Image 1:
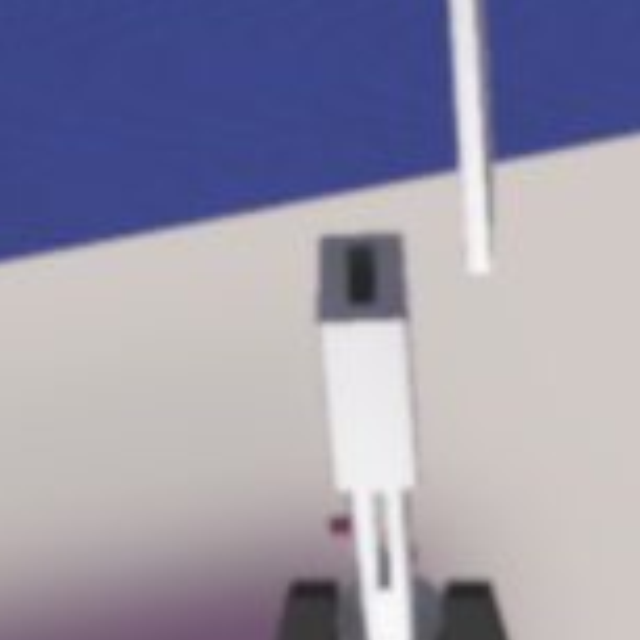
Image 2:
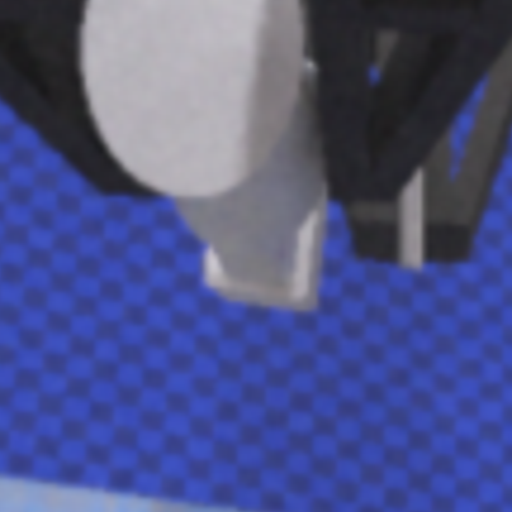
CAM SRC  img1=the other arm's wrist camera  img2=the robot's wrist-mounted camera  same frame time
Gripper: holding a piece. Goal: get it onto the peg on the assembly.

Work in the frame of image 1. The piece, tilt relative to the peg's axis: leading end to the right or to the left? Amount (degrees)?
right, 1°
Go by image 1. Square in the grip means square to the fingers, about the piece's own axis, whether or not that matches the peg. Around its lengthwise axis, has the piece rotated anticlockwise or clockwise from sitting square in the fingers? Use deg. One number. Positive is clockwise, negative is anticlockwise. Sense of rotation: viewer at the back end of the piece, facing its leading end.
6
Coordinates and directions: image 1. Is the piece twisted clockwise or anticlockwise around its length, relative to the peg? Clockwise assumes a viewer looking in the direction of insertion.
clockwise
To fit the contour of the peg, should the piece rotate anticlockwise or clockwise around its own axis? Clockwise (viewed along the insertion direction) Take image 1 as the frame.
anticlockwise
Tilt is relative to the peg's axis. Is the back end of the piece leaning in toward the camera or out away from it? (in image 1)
toward
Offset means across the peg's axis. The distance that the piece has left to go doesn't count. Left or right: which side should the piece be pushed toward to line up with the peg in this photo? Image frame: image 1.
right
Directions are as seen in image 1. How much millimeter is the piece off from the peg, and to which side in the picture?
10 mm to the left
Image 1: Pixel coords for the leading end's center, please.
(361, 273)
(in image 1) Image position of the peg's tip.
(481, 240)
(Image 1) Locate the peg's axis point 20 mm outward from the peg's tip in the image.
(492, 429)
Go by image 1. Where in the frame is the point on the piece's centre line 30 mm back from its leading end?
(386, 564)
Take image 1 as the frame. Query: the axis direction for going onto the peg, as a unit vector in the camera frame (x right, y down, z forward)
[0.00, -0.70, -0.72]
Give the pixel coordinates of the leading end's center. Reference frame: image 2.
(280, 201)
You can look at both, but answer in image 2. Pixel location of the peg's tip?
(411, 204)
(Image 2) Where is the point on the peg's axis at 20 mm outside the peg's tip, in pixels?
(409, 212)
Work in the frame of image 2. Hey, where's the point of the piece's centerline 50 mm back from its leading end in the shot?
(228, 111)
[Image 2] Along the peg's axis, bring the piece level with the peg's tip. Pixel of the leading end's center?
(282, 200)
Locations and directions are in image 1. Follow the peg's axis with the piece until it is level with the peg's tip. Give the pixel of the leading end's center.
(357, 241)
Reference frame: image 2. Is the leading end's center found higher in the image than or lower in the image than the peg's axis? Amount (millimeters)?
0 mm
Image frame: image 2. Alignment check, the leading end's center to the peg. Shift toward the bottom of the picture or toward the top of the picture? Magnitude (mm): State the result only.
0 mm
